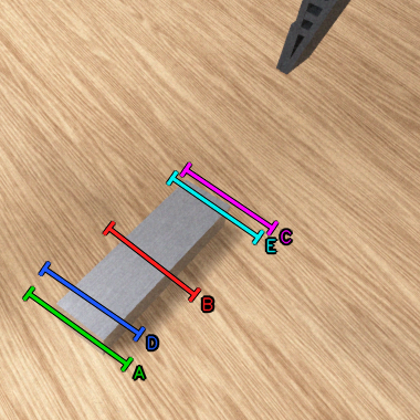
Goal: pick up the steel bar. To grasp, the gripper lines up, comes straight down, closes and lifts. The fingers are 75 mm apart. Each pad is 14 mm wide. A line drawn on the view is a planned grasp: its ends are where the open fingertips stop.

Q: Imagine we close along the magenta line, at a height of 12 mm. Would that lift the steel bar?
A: No
